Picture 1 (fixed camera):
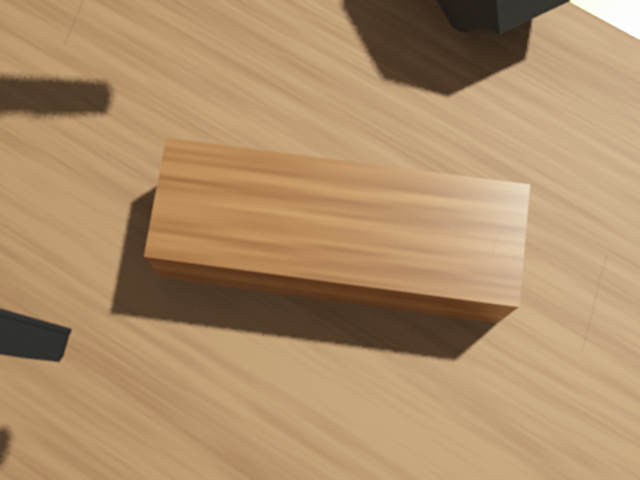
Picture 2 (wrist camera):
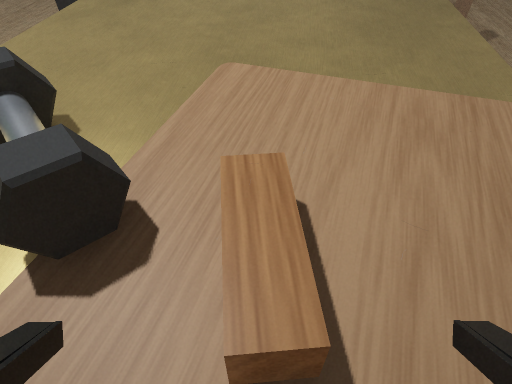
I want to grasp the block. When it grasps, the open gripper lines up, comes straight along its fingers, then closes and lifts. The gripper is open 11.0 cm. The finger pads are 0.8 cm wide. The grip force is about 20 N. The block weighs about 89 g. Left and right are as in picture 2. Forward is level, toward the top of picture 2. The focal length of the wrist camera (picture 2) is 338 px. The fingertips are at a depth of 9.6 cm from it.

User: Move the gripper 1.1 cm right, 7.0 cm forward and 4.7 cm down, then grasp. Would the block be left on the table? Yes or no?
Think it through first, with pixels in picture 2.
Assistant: Open fingertips: (174, 238) and (383, 237)
Their height above the table: 1.7 cm
Way in: clear.
The fingers overlap it by 3.0 cm from their tips.
Width at the pads: 3.8 cm
Once gripped, the pads press on it head-on.
Weight: about 89 g
Center of mass: (261, 248)
The pads can hold that.
Answer: No

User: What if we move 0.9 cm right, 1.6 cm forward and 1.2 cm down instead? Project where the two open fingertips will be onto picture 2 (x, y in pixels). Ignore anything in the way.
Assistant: (123, 301) and (446, 301)

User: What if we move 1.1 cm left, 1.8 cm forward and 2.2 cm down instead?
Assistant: (78, 311) and (378, 310)
